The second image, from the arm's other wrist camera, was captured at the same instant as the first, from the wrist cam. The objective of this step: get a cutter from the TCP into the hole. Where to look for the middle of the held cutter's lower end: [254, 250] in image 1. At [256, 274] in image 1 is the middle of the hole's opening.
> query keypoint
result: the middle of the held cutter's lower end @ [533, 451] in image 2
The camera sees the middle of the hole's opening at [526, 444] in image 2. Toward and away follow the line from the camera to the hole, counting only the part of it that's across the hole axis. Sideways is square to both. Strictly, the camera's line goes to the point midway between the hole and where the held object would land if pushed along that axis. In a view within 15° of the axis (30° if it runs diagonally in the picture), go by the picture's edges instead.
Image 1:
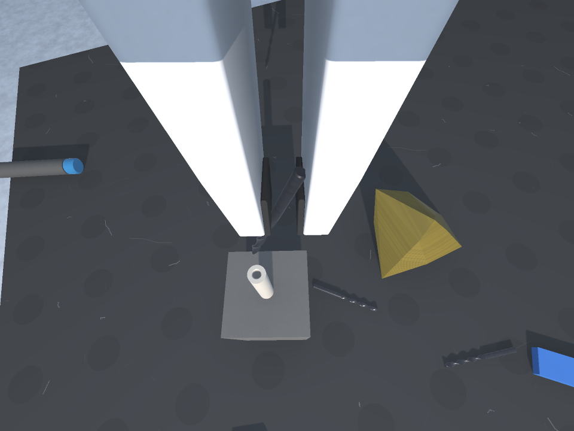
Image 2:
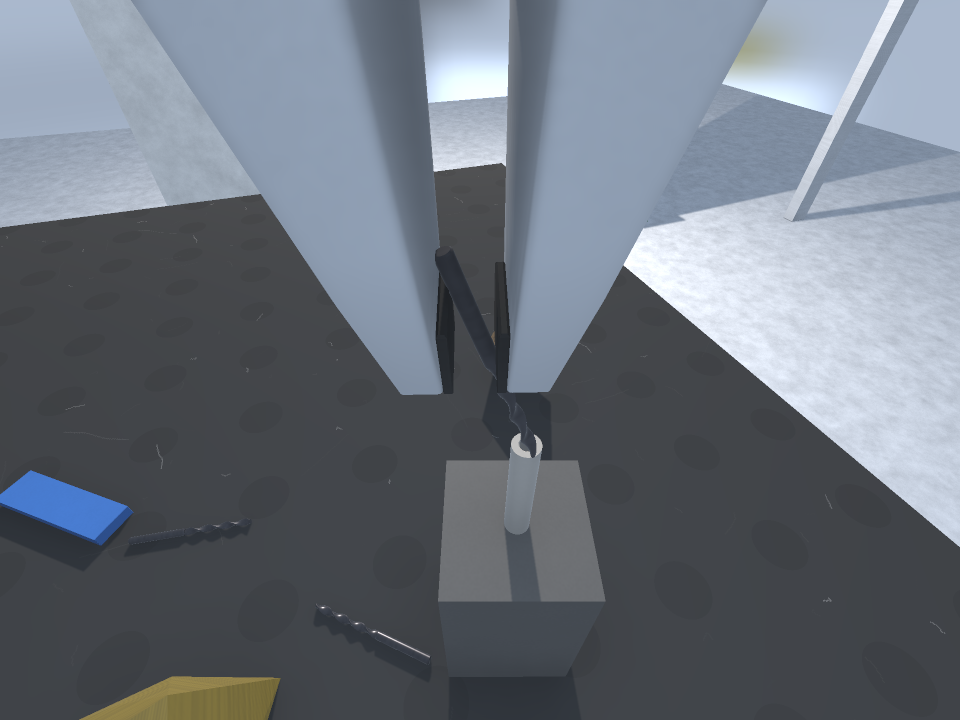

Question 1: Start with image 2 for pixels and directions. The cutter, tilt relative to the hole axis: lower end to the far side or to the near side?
Far side
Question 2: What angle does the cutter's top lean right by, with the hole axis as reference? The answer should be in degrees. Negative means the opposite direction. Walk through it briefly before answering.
Lower end at [533, 451]
30 mm back along its center line: [488, 352]
If it were straight, that would be at [549, 341]
The difference has a component of 59.2 px left
At about 6.1 px/mm, that's 59.2 / 6.1 = 9.7 mm
Its top leans asin(9.7 / 30) = 19° that way, so its lower end points right
So: -19
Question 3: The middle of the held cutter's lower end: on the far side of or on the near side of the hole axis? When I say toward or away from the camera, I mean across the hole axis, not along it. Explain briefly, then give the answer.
Image 2: lower end at [533, 451], hole at [526, 444]
Image 1: lower end at [254, 250], hole at [256, 274]
Let g be the gap along the axis, d the offset away from image 2's camera, and s the offset to the right in image 2
s ≈ 1.6 mm
In image 2 it looks -1.2 mm out along the axis: 0.61 g + 0.8 d - 0.01 s = -1.2
In image 1 it looks 7.8 mm out along the axis: 0.27 g - 0.71 d + 0.65 s = 7.8
Solving: g = 7.0 mm, d = -6.8 mm
So: Near side
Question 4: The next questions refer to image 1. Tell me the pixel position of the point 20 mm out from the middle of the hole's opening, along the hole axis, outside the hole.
[247, 258]
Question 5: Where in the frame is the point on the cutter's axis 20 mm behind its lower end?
[267, 228]
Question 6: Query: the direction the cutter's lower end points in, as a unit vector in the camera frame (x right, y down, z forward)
[-0.30, 0.44, 0.84]
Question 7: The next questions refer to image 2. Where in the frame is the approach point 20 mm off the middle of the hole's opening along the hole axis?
[534, 384]
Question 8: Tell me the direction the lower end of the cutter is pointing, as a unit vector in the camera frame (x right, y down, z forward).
[0.33, 0.68, 0.66]
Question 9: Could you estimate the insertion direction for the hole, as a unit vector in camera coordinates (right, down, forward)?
[-0.01, 0.74, 0.68]
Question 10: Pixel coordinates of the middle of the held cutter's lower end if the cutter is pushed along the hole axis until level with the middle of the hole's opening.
[530, 470]
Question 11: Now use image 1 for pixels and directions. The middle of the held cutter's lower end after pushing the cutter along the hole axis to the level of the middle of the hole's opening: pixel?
[256, 256]
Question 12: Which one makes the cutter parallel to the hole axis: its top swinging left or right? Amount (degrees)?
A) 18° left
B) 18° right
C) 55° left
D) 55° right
A
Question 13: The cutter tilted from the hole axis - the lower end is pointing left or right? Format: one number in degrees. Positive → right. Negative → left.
-18
